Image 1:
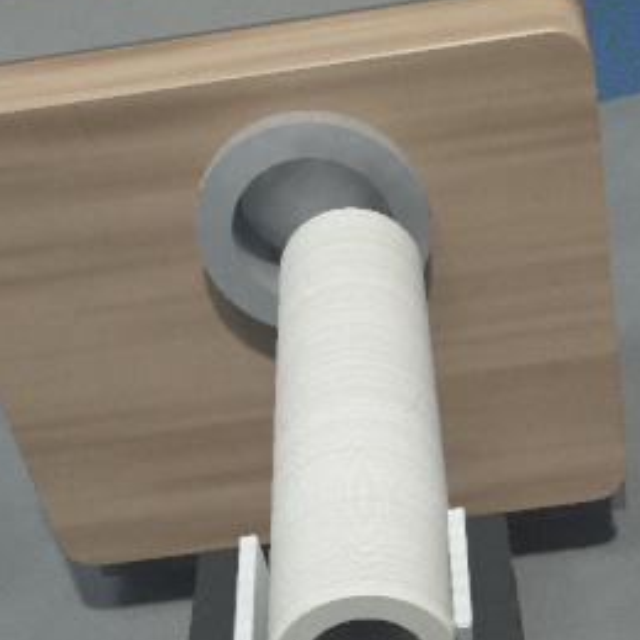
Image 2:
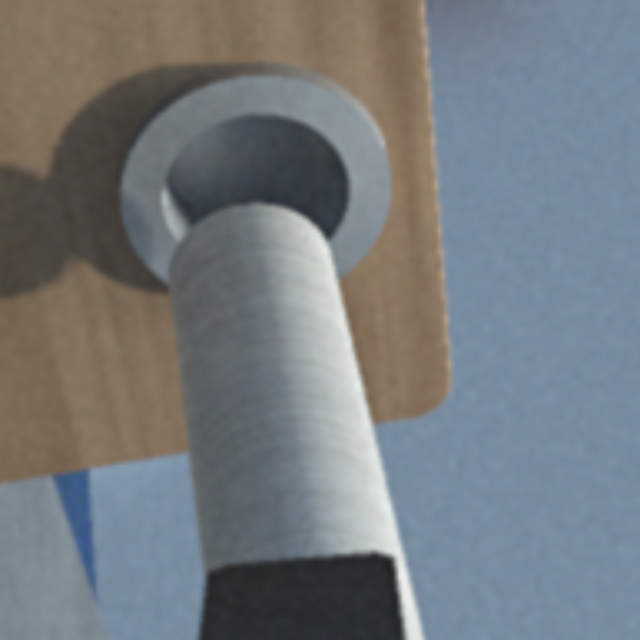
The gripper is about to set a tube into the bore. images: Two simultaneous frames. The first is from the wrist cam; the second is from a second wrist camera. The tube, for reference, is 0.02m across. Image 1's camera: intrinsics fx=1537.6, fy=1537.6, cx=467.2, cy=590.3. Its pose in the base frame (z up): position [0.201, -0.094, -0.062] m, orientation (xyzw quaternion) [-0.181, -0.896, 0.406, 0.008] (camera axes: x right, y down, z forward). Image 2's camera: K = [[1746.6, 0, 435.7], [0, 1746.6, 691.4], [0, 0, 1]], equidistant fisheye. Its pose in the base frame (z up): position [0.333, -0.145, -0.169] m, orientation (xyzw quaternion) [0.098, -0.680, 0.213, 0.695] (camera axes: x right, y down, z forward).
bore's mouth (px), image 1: (313,233)
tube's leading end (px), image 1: (351,274)
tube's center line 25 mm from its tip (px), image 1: (355,369)
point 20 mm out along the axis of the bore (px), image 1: (309,307)
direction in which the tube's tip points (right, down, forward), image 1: [-0.08, -0.65, 0.76]
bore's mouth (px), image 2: (256,196)
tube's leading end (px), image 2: (250,272)
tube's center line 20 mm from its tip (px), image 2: (267,372)
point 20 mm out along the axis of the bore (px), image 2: (268,283)
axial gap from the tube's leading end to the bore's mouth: 9.2 mm
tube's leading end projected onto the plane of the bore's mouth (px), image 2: (245,233)
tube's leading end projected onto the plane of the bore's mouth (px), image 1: (352,241)

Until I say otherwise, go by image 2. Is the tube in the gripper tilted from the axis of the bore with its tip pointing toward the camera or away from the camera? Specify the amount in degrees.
2° toward

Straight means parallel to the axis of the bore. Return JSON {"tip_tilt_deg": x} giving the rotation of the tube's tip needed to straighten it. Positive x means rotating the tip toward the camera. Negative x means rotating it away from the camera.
{"tip_tilt_deg": -2}

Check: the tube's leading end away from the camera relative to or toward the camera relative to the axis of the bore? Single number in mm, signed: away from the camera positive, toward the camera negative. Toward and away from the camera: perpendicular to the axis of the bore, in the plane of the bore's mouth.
5.3

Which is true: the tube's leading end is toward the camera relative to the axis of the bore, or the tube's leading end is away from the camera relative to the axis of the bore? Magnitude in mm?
5.3 mm away

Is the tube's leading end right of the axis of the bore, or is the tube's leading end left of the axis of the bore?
left

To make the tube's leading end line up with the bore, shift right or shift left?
right

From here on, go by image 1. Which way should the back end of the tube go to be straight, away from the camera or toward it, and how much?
Away from the camera, 2 degrees.
